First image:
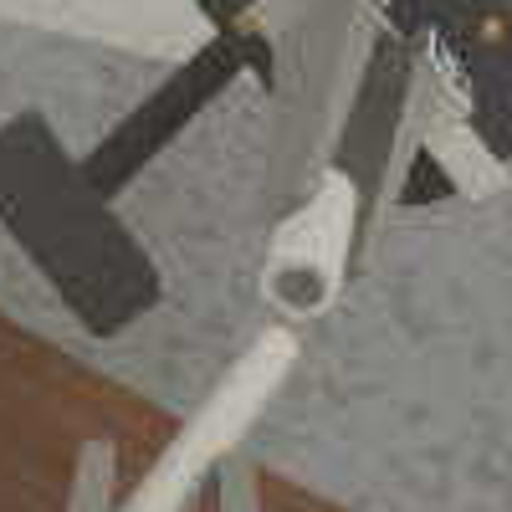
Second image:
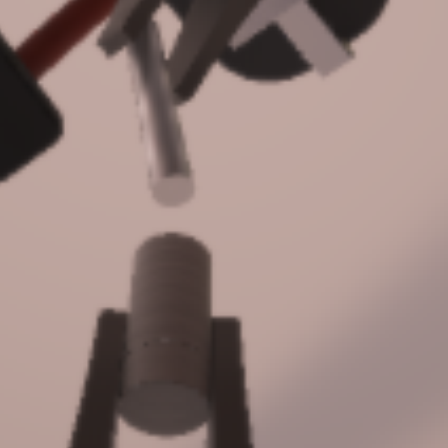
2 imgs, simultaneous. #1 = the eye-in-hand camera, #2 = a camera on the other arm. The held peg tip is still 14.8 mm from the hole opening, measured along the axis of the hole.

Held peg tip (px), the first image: (275, 349)
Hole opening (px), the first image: (299, 288)
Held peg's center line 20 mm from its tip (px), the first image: (216, 431)
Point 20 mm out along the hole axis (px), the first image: (277, 372)
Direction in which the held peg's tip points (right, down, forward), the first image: [0.40, -0.24, 0.88]
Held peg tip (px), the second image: (173, 191)
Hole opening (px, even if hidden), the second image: (173, 260)
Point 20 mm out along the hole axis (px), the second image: (178, 177)
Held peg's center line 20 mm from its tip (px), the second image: (157, 111)
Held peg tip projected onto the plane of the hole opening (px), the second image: (169, 255)
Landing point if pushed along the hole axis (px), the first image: (291, 289)

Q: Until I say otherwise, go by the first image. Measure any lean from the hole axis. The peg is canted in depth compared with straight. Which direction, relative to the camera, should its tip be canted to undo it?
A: Toward the camera

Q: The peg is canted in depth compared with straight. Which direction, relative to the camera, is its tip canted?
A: Away from the camera

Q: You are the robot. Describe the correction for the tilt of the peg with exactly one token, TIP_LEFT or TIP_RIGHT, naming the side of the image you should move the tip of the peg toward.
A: TIP_LEFT

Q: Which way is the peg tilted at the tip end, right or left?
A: Right

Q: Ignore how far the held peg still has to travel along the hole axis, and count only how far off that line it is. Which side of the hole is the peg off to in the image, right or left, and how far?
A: Left, 1.1 mm

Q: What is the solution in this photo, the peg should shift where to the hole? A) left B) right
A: B

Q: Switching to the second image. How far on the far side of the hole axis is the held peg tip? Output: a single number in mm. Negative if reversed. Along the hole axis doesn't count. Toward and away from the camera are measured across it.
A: -1.0
